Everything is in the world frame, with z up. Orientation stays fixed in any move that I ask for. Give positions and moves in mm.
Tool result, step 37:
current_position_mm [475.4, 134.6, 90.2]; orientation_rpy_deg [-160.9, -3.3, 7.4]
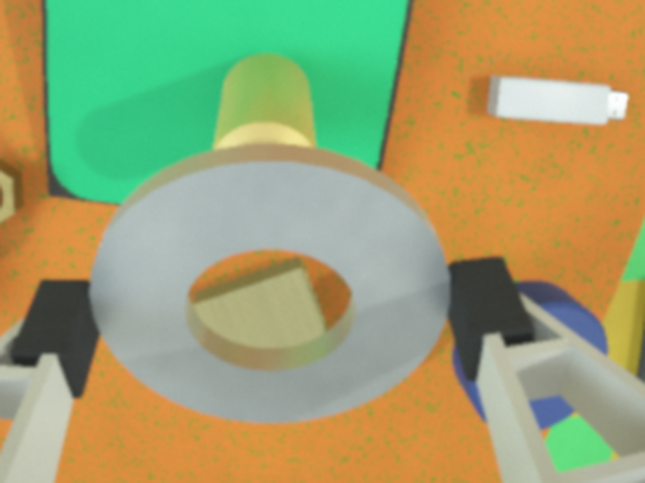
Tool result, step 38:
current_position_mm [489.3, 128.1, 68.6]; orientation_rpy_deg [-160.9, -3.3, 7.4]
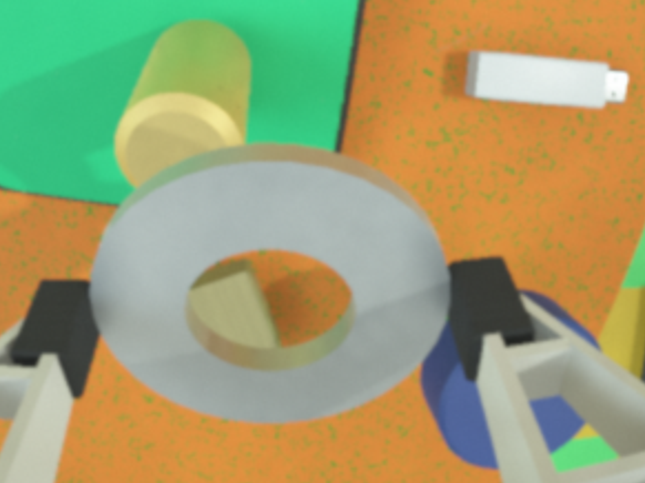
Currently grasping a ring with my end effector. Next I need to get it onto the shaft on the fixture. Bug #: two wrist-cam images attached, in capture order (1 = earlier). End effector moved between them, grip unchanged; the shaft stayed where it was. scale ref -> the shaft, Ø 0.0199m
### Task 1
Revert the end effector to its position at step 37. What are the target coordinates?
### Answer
[475.4, 134.6, 90.2]
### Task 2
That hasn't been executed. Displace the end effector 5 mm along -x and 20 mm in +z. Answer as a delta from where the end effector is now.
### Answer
[-5.0, 0.0, 20.0]
